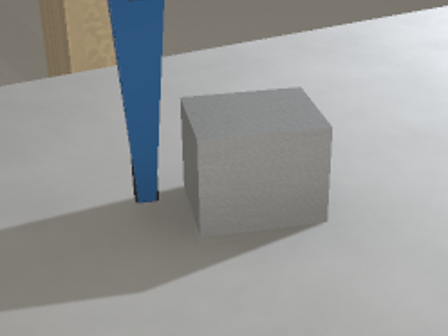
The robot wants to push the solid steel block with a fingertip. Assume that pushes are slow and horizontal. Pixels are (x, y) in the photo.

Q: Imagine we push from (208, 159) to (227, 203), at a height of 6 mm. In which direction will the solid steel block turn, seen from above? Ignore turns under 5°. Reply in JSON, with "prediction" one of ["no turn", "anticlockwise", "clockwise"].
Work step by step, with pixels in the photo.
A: In the photo, it goes mostly down.
The center of mass is at (252, 158). Projected to the push's height, it's at (252, 193).
The push's line passes left of the center of mass.
Pushing down, left of the center of mass, turns it counterclockwise.
Answer: {"prediction": "anticlockwise"}
